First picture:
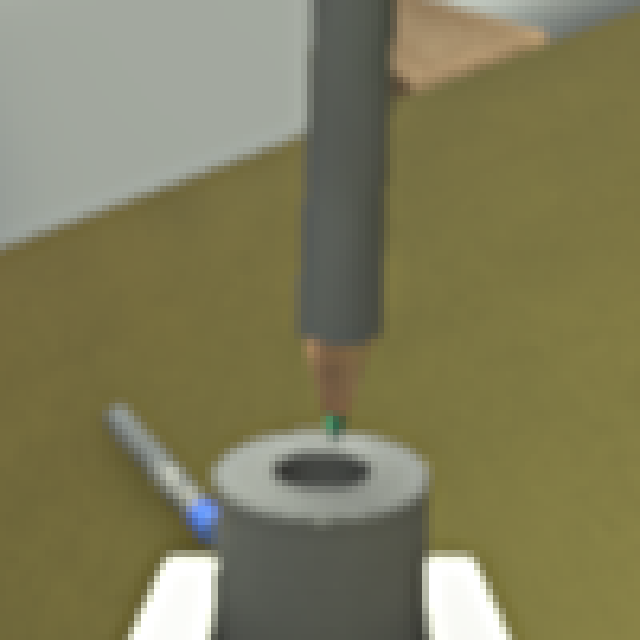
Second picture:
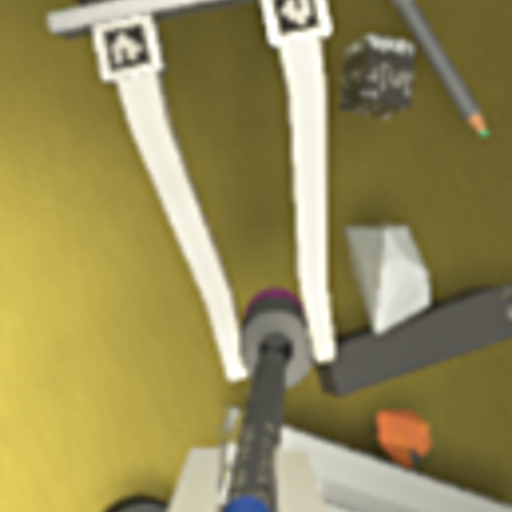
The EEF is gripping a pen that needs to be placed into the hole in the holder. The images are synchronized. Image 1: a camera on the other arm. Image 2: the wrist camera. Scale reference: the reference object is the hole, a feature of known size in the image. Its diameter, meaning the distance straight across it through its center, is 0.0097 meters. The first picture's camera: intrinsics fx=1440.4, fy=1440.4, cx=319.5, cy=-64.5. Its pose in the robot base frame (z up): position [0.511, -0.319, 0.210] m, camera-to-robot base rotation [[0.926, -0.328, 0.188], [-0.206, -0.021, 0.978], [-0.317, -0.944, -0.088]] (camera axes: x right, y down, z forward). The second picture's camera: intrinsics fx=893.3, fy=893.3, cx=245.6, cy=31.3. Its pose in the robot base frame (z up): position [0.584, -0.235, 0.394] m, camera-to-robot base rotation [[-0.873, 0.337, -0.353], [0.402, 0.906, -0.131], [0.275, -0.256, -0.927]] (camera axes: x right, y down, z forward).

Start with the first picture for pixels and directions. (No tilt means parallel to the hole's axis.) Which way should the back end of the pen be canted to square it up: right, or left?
It should be canted left.

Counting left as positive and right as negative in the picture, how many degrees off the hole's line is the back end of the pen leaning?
-2°

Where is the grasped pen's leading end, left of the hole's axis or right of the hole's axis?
Right

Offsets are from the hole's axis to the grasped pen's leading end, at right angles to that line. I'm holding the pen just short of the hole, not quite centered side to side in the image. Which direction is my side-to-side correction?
Leftward.
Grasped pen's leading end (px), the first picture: (334, 438)
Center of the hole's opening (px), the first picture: (321, 470)
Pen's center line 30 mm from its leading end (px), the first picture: (348, 128)
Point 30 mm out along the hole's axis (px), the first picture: (323, 157)
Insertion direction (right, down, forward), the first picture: [-0.01, 1.00, 0.02]
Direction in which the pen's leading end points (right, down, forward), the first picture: [-0.04, 1.00, 0.02]
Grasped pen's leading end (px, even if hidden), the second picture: (272, 357)
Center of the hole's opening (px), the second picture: (276, 350)
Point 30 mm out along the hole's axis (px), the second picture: (276, 378)
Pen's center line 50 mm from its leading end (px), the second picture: (264, 411)
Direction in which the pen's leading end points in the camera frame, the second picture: [0.06, 0.13, 0.99]
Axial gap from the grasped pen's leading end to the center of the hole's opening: 3 mm
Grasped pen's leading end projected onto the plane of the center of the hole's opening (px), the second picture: (272, 355)
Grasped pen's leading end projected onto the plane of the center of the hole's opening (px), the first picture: (334, 466)

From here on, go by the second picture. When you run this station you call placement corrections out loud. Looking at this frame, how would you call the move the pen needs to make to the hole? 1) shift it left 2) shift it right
2

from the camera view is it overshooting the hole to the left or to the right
to the left
